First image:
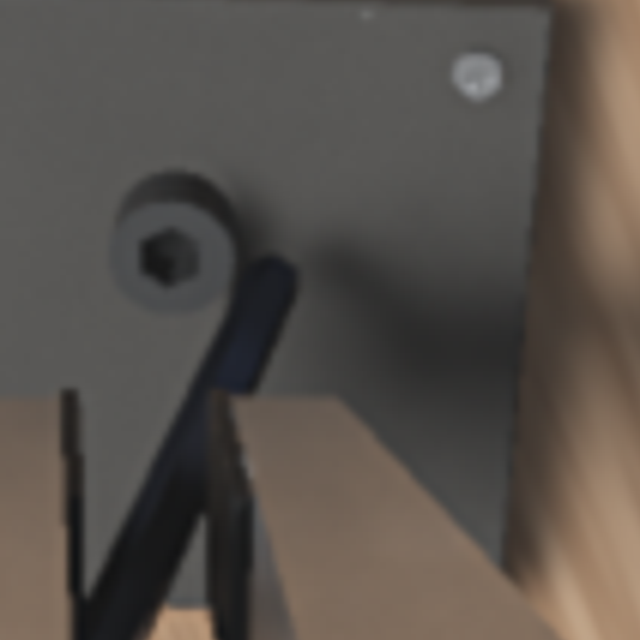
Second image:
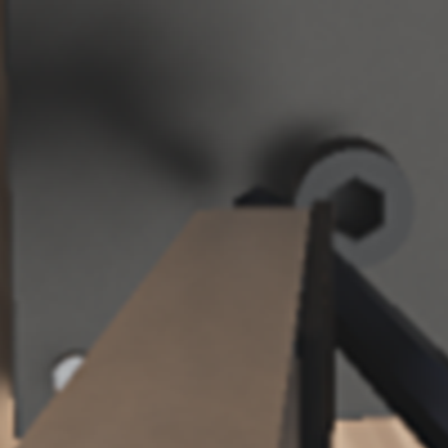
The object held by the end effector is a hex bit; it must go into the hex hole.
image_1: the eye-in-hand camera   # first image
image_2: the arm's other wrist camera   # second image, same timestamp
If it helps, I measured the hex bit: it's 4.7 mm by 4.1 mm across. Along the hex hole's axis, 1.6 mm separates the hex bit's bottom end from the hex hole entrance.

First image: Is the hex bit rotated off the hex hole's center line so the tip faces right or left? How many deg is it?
Right, 9 degrees

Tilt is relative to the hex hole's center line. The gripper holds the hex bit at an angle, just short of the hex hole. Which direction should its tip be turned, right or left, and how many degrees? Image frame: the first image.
Left, 9 degrees
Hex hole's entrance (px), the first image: (171, 259)
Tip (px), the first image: (274, 277)
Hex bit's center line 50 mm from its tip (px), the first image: (128, 595)
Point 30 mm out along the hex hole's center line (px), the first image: (142, 433)
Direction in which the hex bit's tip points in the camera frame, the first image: [0.26, -0.39, 0.88]
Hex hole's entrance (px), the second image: (355, 209)
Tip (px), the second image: (256, 212)
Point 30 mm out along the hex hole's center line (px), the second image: (397, 302)
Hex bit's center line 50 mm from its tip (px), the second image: (427, 391)
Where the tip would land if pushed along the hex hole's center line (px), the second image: (255, 208)
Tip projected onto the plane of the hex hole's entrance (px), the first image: (275, 269)
